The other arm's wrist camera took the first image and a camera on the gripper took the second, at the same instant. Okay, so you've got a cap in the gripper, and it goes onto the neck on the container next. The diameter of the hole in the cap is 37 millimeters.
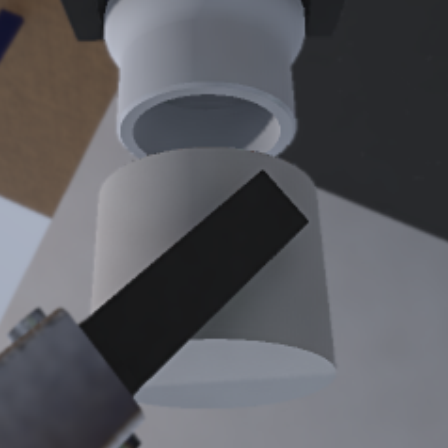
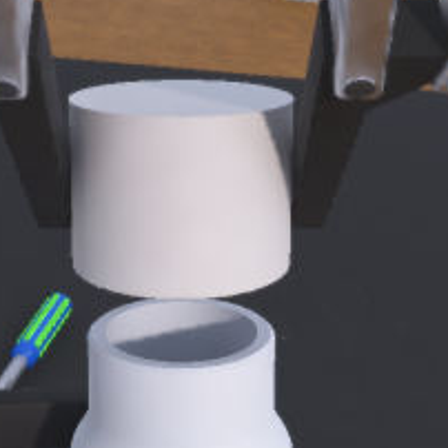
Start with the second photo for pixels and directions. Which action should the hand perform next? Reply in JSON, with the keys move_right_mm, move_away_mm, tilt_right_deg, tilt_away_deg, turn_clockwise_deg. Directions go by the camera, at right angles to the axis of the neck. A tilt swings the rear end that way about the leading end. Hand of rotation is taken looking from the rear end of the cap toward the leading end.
{"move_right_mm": 0.0, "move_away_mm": 0.0, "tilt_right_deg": 0, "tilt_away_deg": 0, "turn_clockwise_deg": 0}
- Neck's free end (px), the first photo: (206, 134)
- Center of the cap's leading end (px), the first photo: (207, 199)
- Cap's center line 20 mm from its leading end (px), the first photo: (209, 307)
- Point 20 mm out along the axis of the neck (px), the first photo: (208, 230)
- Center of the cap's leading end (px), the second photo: (180, 261)
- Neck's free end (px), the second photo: (181, 329)
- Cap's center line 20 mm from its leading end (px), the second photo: (180, 157)
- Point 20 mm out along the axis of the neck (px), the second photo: (180, 229)
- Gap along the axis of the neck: 13.8 mm
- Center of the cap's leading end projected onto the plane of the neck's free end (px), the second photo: (181, 329)
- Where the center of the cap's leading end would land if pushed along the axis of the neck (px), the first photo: (206, 134)
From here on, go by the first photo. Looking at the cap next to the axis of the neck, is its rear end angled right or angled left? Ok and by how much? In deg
0.0°
